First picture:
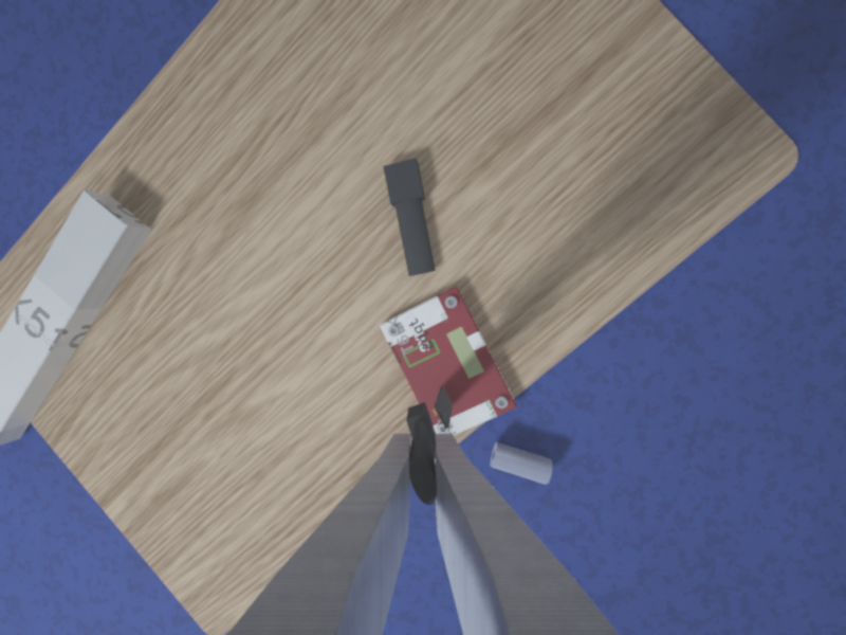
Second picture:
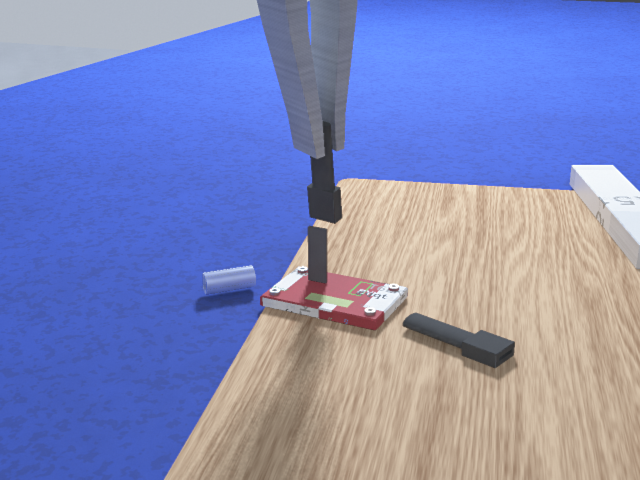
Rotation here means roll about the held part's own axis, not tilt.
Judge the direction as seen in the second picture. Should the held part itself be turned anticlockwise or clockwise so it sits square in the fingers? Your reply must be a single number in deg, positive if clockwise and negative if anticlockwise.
19
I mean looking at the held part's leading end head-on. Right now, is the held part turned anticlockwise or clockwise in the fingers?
clockwise
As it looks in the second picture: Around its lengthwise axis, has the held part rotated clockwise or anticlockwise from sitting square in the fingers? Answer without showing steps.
anticlockwise
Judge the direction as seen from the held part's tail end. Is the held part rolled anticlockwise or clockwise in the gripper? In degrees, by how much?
19° anticlockwise
